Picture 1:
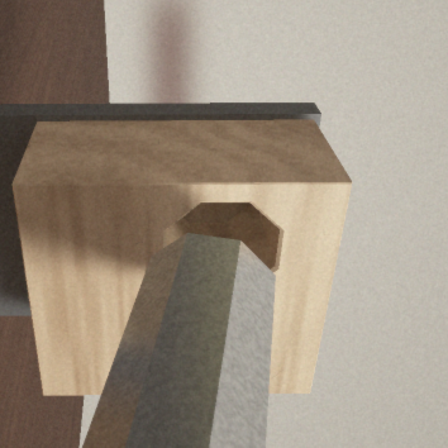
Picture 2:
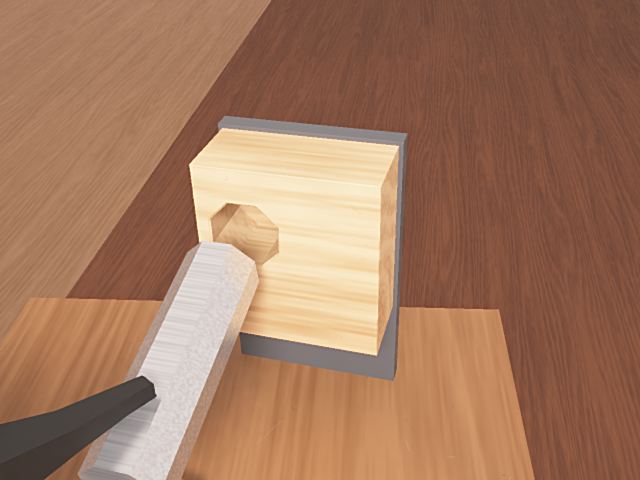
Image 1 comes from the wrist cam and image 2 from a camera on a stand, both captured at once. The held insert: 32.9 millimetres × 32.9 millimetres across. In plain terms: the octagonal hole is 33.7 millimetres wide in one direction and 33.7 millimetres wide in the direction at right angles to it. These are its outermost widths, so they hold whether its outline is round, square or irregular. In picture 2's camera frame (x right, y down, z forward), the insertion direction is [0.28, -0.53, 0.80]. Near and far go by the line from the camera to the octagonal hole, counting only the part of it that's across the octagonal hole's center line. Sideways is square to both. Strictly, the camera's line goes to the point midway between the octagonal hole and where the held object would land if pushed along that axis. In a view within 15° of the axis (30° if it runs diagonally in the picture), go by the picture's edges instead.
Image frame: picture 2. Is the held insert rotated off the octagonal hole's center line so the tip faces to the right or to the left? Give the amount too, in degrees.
Left, 8 degrees

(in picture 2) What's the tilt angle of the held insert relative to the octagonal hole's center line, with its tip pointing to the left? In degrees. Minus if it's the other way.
+8

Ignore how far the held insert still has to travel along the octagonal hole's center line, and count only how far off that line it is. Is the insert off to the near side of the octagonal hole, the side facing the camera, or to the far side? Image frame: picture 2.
far

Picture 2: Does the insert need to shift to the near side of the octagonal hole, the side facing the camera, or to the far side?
near

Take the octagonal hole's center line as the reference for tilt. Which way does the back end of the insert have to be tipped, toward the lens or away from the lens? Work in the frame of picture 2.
Toward the lens
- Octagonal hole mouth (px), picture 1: (222,250)
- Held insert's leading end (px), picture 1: (210,285)
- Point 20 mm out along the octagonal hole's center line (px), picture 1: (231,298)
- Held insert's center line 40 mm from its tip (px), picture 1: (183,418)
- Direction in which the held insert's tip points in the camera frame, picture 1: [0.23, -0.47, 0.85]
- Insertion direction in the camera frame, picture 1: [-0.01, -0.47, 0.88]
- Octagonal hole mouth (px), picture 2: (243,236)
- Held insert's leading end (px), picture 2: (223,267)
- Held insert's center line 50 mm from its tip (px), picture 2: (183,355)
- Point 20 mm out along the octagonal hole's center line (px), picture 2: (228,259)
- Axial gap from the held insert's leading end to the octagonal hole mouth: 19 mm
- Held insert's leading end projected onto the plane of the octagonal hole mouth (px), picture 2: (237,245)
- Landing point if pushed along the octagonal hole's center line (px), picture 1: (204,241)

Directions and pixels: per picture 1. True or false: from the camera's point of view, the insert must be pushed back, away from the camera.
True

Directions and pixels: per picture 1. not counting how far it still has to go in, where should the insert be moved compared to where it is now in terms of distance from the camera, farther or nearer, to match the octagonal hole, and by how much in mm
farther, 4 mm
